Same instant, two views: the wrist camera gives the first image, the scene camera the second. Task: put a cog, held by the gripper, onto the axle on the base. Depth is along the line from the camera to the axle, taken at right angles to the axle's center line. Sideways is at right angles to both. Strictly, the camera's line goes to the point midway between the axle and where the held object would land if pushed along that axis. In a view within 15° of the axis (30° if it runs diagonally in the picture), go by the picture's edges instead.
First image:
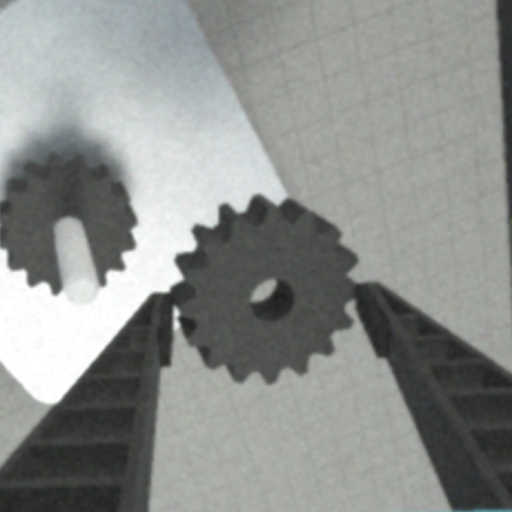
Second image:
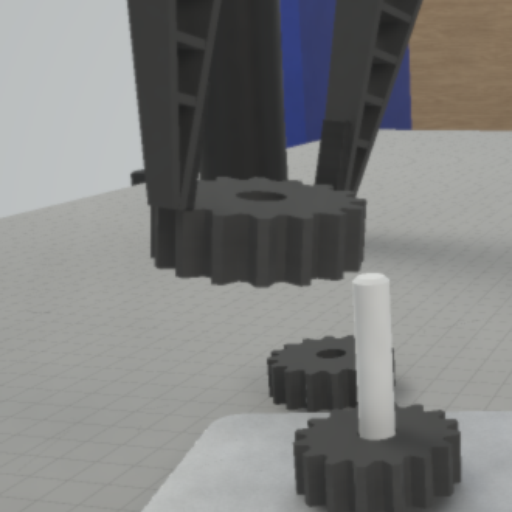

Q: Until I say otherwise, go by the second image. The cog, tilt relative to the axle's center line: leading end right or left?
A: left
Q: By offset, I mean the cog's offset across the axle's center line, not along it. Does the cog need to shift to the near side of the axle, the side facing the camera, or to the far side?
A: far
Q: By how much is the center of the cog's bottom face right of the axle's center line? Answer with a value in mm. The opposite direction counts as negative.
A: -24.1
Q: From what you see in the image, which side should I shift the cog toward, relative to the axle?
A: The right
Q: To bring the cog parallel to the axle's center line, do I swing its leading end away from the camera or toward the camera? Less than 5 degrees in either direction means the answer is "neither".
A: neither
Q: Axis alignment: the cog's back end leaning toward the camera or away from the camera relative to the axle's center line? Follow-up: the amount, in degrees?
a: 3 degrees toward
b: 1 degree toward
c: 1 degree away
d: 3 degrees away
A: a
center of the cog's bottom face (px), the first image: [256, 281]
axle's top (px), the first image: [82, 292]
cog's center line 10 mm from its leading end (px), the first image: [268, 296]
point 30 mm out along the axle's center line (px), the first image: [95, 352]
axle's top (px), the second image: [370, 276]
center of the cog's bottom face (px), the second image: [259, 258]
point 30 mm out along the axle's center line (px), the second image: [365, 154]
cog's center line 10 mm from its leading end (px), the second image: [261, 211]
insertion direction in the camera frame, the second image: [0.01, 0.98, 0.22]
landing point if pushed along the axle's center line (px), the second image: [263, 319]
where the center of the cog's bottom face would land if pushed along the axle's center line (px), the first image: [240, 261]
